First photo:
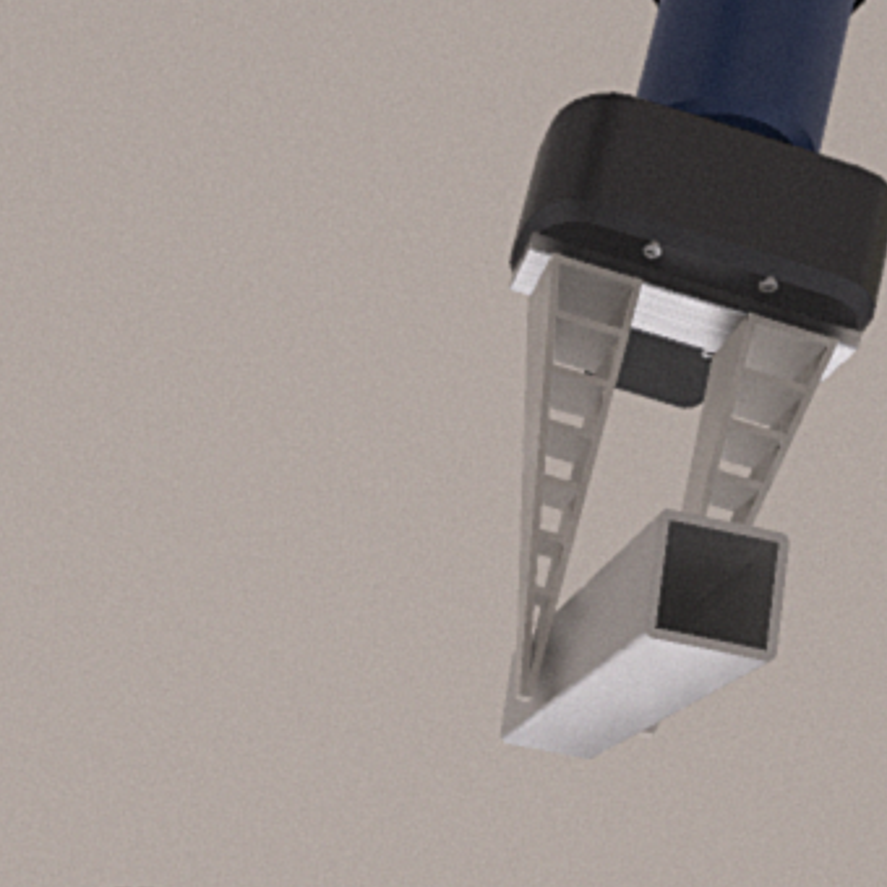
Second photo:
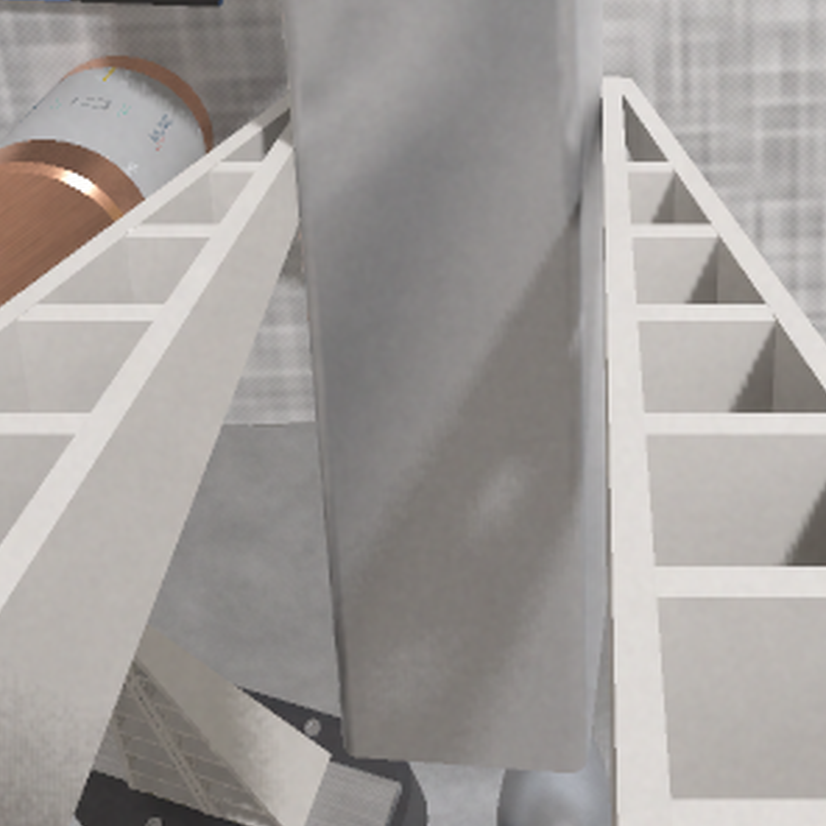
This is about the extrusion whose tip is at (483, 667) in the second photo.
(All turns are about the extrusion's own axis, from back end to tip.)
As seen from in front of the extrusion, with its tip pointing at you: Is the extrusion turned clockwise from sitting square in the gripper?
no
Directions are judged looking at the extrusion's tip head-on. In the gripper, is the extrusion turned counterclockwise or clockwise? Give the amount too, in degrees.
5° counterclockwise
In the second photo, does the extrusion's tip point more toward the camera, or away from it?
away
